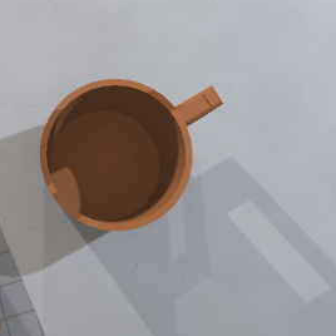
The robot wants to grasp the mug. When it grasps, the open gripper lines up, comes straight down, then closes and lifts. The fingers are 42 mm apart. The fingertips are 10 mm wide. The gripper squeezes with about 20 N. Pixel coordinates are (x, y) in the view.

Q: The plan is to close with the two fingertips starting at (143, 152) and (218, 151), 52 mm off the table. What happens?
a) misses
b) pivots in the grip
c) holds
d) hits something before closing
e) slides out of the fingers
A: c
